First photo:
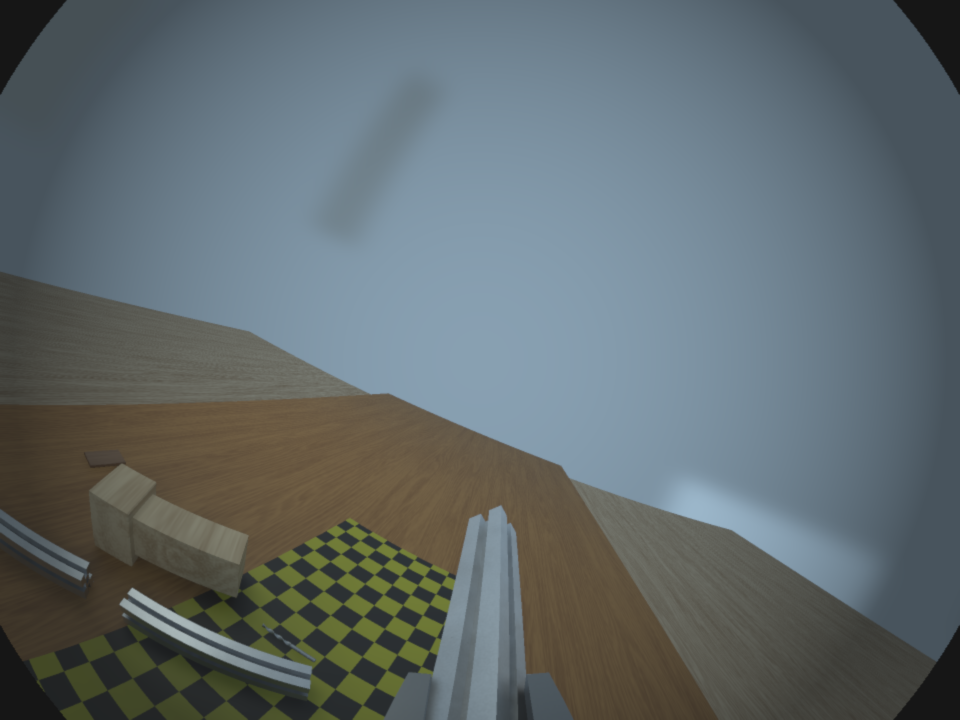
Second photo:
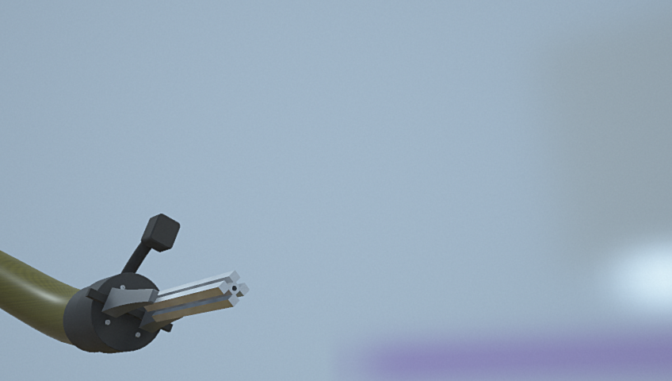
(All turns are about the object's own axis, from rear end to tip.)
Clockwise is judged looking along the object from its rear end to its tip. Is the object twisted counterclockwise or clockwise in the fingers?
counterclockwise
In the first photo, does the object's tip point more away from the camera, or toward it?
away
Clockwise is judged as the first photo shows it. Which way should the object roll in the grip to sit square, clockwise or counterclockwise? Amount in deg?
clockwise, 26 degrees
